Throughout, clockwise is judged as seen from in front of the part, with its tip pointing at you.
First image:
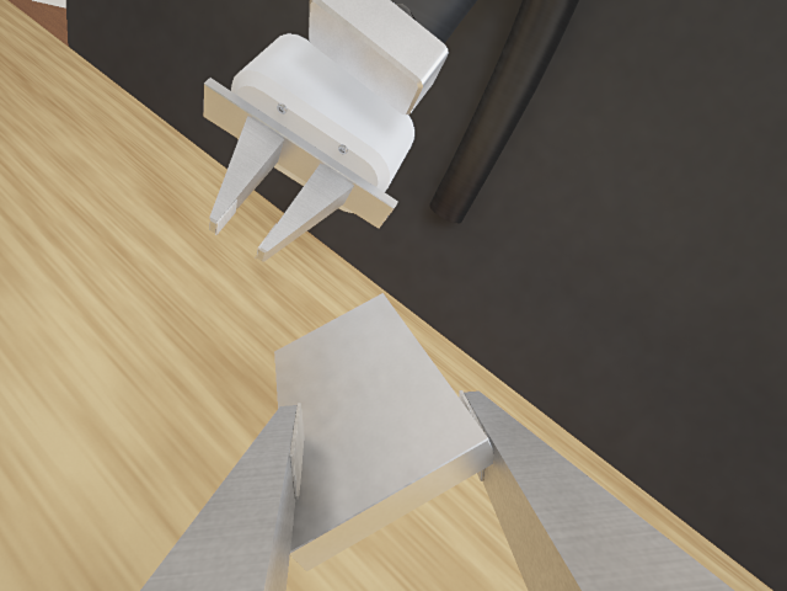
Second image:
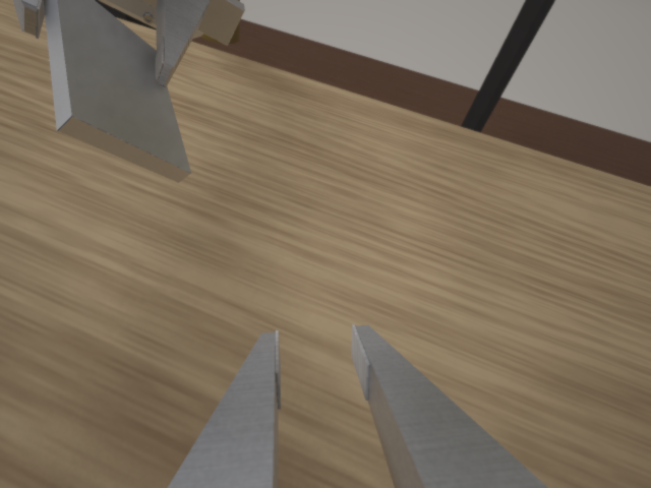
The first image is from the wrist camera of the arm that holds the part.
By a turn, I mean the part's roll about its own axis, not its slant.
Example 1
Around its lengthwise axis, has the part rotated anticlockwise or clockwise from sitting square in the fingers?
Clockwise
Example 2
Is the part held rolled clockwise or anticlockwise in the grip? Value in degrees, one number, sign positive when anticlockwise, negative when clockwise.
-23
